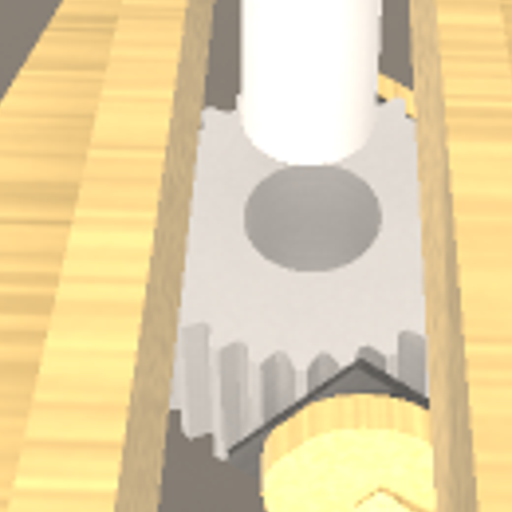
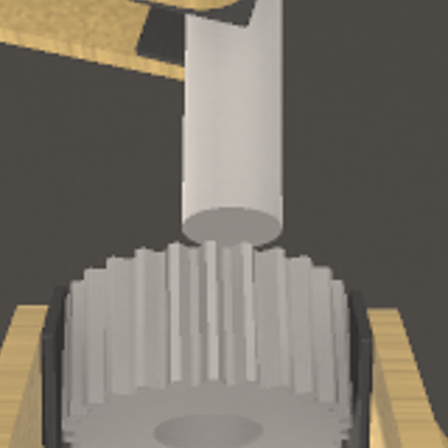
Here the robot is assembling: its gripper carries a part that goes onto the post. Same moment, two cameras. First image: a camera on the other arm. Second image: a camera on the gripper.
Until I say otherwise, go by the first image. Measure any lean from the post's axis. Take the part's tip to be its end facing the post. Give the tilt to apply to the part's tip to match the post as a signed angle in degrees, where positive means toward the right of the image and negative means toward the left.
+2°

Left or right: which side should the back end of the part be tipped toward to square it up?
Left

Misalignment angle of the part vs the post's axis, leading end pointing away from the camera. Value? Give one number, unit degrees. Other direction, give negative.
-2

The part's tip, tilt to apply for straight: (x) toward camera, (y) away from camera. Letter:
y

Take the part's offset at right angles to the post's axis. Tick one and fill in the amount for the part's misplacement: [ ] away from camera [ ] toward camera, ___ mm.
Toward camera, 2.7 mm

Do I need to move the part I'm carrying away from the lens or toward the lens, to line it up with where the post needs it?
I need to move it away from the lens.

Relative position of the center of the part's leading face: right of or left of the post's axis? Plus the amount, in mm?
Right, 0.6 mm

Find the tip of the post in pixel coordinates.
(308, 114)

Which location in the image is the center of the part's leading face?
(312, 216)

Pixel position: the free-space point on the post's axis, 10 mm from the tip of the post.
(305, 201)

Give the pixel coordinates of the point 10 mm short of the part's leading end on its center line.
(314, 295)

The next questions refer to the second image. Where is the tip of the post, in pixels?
(231, 228)

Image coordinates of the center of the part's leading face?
(205, 303)

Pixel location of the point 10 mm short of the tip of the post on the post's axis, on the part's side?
(231, 315)

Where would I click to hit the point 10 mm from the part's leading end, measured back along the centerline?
(207, 392)

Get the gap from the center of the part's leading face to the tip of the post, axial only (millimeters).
8.8 mm

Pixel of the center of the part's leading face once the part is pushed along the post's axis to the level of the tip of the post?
(206, 226)

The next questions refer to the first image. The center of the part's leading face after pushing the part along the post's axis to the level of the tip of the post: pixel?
(314, 139)

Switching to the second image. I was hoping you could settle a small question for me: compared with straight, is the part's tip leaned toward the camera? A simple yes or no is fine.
No

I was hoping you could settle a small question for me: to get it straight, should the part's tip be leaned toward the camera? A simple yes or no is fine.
Yes
